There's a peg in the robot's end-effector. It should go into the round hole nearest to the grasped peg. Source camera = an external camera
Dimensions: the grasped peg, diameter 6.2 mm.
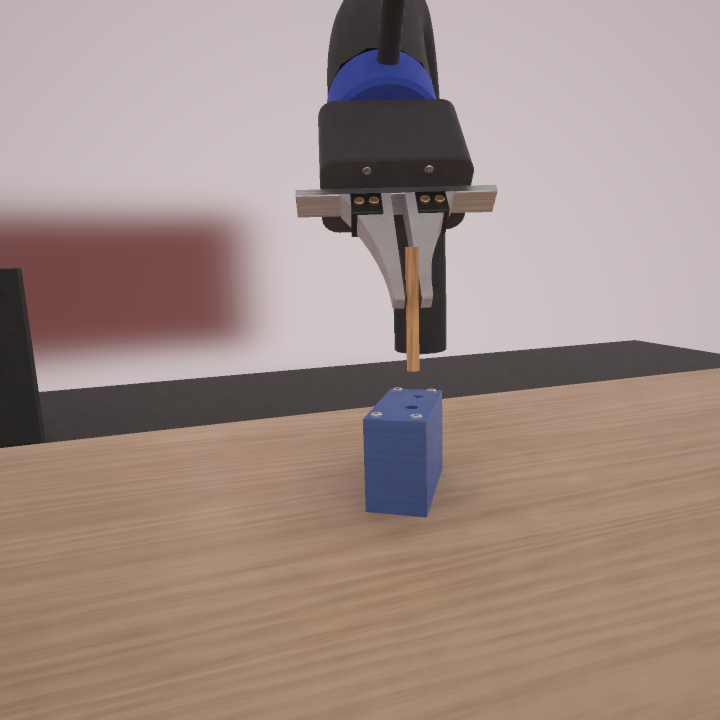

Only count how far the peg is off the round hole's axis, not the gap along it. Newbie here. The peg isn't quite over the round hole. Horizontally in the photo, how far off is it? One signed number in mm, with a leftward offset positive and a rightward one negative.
-1.1 mm

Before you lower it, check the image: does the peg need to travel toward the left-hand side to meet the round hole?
Yes

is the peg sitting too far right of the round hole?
yes

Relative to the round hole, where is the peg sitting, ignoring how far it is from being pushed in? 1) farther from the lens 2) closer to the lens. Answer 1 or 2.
2

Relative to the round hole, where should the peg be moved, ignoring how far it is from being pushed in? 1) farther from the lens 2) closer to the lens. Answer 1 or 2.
1
